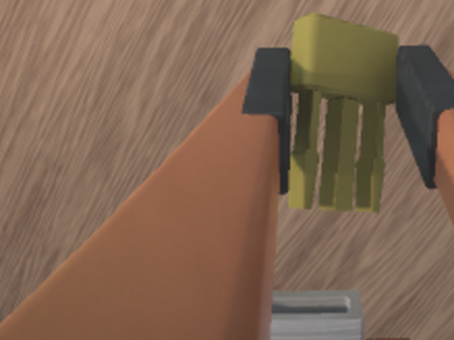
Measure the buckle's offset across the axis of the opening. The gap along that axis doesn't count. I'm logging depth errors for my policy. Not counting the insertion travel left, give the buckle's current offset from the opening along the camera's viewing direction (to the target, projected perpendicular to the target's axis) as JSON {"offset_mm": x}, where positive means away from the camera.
{"offset_mm": 6}

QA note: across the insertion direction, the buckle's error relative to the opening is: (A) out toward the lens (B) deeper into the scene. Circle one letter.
B

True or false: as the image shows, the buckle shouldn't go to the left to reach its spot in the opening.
False

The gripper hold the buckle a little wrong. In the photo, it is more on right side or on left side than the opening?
Right side

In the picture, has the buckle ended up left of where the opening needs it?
No

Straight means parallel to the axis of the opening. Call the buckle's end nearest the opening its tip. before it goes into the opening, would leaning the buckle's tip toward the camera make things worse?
yes

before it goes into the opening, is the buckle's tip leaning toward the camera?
yes

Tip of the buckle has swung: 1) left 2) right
1
